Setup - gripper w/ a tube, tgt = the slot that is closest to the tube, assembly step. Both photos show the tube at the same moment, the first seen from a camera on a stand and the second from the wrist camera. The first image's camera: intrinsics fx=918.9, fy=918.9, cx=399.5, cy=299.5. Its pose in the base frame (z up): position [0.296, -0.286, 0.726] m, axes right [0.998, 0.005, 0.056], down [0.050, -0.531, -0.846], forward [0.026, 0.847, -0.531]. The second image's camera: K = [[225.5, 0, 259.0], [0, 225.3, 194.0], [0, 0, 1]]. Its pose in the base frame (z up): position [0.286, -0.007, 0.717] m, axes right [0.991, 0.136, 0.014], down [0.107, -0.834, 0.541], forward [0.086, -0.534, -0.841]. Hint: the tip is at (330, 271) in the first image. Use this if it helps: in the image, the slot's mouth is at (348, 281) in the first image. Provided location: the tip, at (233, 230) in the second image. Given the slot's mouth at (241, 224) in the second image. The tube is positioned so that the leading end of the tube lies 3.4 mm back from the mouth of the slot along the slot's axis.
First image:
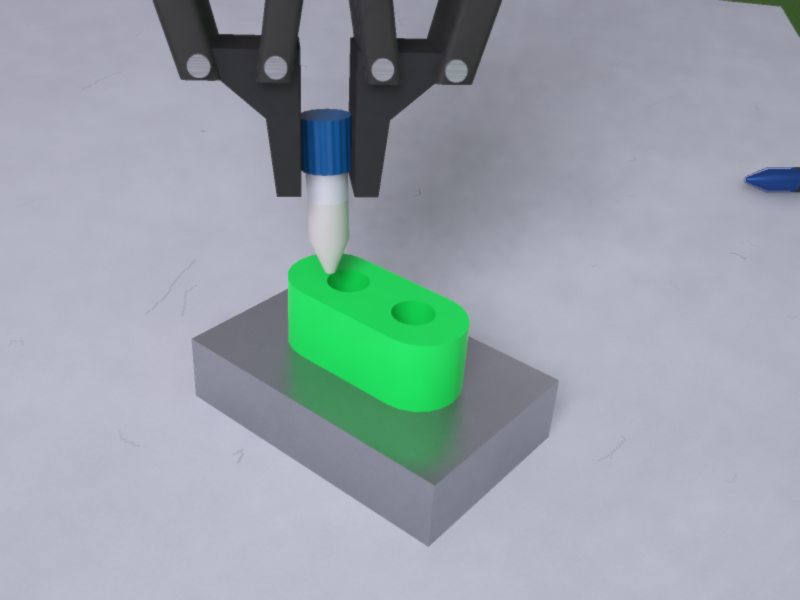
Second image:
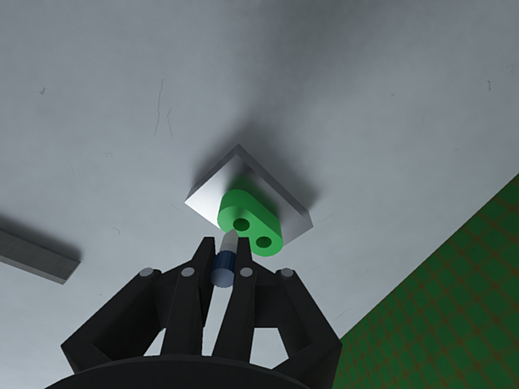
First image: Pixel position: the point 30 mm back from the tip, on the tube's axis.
(325, 147)

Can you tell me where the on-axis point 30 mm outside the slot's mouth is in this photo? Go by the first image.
(351, 165)

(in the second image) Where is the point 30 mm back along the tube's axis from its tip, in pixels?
(225, 266)

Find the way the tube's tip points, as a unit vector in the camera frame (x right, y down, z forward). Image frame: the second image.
[0.02, -0.43, 0.90]

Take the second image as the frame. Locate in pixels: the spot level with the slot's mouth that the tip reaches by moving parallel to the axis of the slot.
(234, 226)

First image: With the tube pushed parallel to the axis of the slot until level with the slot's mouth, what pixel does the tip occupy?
(330, 283)

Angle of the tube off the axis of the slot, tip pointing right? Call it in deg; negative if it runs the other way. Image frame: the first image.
+3

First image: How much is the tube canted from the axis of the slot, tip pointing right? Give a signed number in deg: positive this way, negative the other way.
+3

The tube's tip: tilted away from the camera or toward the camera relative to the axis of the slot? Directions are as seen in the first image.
toward

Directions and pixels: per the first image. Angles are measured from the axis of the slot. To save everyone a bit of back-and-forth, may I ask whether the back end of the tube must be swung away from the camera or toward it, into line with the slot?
Toward

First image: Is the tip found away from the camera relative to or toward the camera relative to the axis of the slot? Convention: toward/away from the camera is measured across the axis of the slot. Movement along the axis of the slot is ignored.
toward
